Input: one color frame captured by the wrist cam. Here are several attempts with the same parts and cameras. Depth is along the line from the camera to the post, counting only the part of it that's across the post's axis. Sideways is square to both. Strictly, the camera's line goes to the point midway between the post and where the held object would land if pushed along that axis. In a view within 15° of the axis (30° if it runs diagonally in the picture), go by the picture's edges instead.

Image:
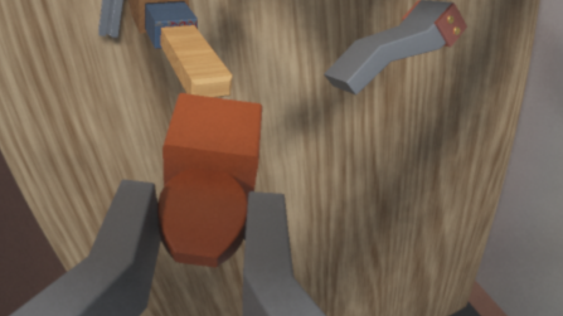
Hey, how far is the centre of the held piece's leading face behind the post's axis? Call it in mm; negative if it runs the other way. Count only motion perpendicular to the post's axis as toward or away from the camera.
-4
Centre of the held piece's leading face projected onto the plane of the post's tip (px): [197, 87]

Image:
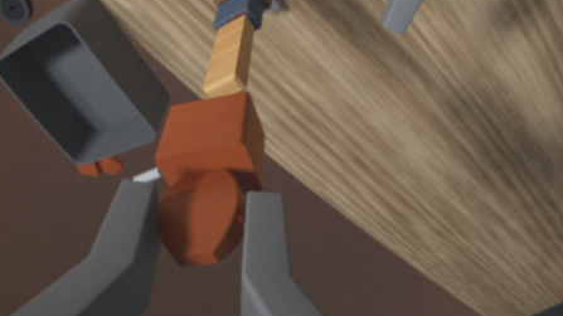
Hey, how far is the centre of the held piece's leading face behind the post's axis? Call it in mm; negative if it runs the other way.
-14
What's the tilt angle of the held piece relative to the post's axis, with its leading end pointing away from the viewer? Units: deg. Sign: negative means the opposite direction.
0
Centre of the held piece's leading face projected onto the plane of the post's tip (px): [229, 62]

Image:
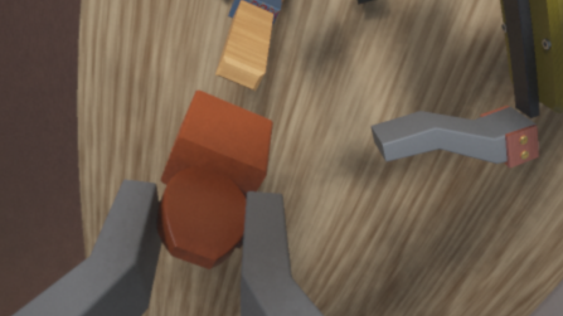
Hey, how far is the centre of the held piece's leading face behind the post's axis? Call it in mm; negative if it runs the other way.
8
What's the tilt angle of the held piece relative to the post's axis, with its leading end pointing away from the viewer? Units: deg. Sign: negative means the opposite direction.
0
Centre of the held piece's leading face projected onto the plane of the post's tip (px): [232, 92]

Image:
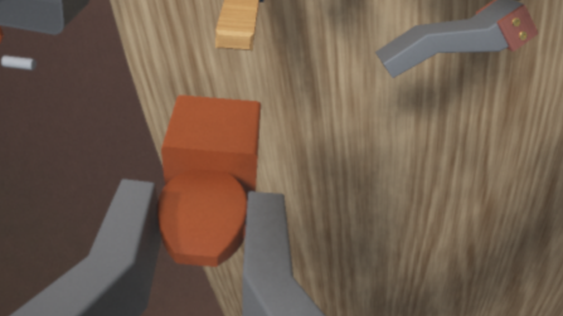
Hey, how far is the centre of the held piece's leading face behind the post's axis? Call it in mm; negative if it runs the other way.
0
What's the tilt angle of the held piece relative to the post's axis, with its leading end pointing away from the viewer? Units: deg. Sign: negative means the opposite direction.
0
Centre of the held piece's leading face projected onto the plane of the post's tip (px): [234, 42]

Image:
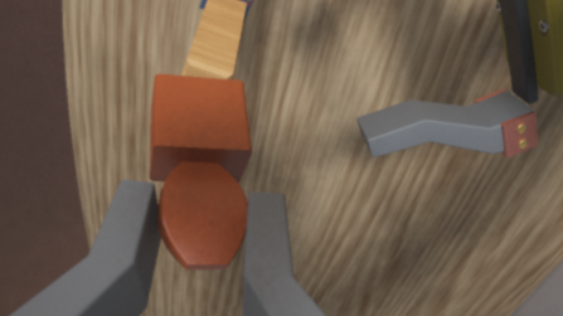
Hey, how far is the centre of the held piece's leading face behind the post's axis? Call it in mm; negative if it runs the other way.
0
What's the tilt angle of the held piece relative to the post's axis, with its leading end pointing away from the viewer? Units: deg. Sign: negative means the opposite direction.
-12
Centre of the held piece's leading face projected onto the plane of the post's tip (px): [201, 76]

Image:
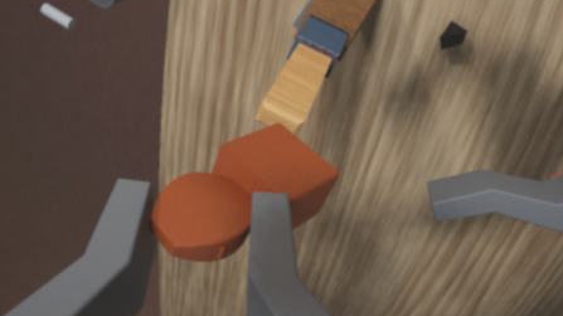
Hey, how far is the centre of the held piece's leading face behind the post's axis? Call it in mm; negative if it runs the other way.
2
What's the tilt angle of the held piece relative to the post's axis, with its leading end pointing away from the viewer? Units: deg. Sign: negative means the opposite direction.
2
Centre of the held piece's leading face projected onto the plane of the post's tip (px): [309, 140]

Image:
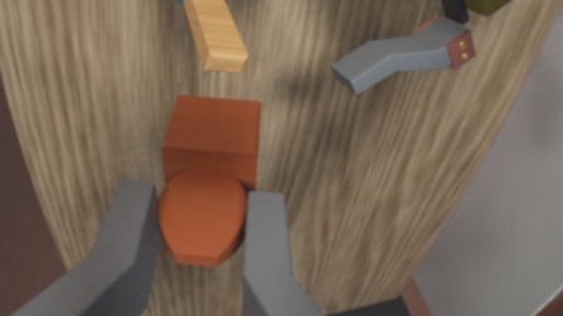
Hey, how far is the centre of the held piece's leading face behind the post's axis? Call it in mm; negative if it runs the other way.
-5
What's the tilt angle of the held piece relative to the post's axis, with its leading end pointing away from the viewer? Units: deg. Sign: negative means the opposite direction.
11
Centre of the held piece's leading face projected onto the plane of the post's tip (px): [200, 62]

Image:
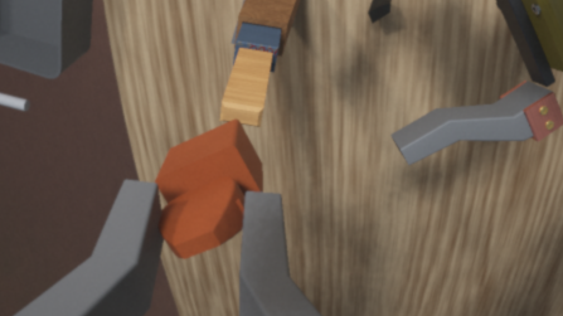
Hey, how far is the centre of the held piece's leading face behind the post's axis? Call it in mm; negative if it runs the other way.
3
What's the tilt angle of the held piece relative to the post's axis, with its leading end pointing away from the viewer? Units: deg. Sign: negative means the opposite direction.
14
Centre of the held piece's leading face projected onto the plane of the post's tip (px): [226, 120]
